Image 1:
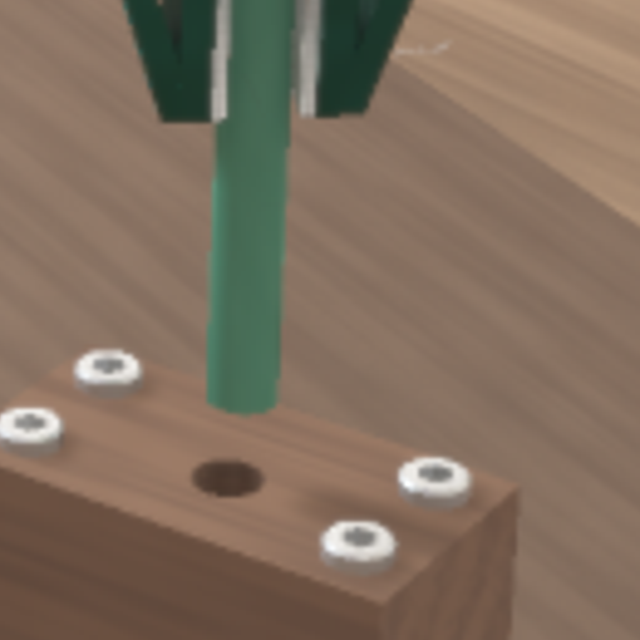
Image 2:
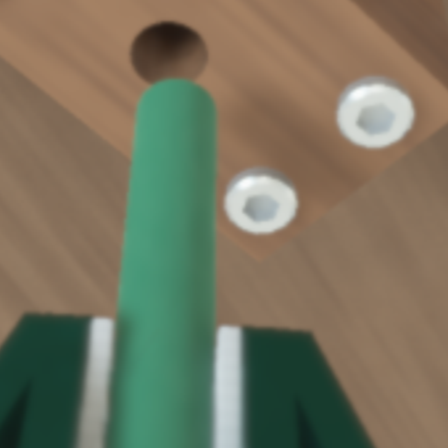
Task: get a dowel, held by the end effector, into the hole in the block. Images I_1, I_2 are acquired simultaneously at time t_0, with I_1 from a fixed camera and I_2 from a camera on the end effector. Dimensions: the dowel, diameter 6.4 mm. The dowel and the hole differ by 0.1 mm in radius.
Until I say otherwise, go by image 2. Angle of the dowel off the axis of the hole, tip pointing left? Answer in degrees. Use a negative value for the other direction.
1
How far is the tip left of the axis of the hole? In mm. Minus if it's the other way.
-1.1
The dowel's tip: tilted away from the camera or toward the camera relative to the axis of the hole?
Away
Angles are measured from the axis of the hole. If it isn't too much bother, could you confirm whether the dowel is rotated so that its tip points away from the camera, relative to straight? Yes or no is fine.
Yes
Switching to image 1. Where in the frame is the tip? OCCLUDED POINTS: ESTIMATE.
(241, 398)
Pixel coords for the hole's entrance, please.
(227, 478)
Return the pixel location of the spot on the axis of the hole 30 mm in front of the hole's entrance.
(235, 185)
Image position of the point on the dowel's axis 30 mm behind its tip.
(253, 94)
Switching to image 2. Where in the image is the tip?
(176, 113)
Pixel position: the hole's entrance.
(168, 55)
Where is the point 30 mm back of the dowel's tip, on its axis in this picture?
(163, 367)
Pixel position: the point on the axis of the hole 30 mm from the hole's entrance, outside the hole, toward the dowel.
(147, 285)
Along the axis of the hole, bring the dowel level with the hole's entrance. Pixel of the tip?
(181, 58)
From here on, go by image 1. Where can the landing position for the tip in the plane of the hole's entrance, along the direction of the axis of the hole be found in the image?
(239, 479)
